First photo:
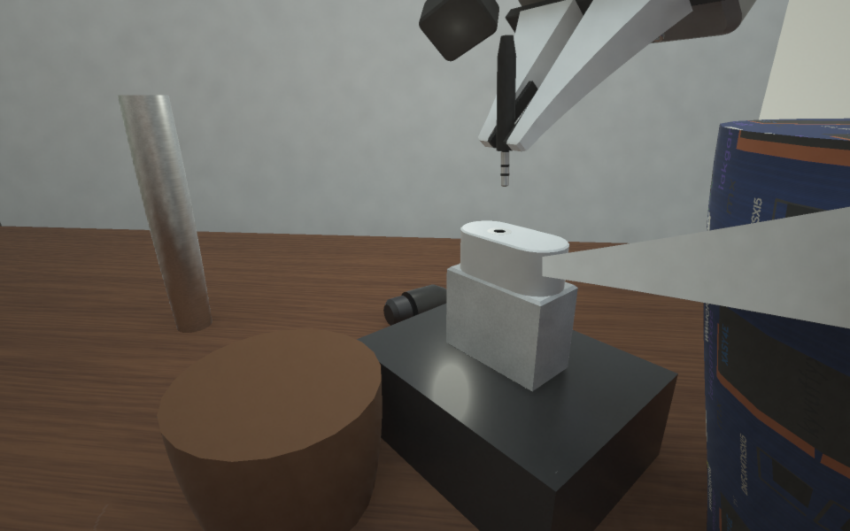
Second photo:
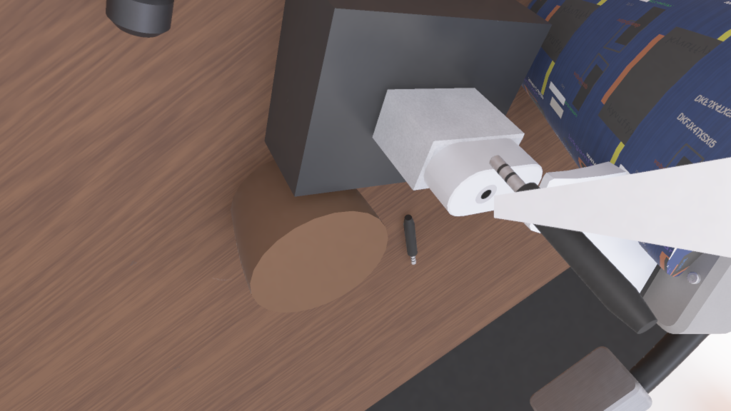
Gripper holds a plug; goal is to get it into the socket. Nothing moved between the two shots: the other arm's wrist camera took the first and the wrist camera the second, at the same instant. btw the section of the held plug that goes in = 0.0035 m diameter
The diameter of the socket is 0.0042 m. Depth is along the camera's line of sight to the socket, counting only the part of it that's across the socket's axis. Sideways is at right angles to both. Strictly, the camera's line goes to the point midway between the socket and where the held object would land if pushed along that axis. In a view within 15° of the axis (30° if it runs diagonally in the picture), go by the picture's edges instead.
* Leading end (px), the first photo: (504, 186)
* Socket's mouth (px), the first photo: (499, 231)
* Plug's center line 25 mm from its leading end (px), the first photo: (505, 121)
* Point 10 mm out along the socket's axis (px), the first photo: (501, 203)
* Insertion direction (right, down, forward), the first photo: [0.01, 0.93, 0.36]
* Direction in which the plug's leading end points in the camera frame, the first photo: [0.04, 0.95, 0.30]
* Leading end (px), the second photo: (493, 159)
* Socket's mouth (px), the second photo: (486, 194)
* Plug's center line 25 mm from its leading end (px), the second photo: (552, 223)
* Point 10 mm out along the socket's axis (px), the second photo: (504, 214)
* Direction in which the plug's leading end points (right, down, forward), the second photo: [-0.39, -0.67, 0.63]
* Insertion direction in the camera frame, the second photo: [-0.44, -0.67, 0.60]
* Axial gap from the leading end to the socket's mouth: 1.0 cm
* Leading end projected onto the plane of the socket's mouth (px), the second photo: (472, 137)
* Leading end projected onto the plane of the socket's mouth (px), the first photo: (503, 210)
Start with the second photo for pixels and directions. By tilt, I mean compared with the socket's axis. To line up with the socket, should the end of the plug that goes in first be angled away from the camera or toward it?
toward
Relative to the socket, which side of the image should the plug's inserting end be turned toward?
Left
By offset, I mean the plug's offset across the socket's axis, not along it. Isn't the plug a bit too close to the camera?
Yes
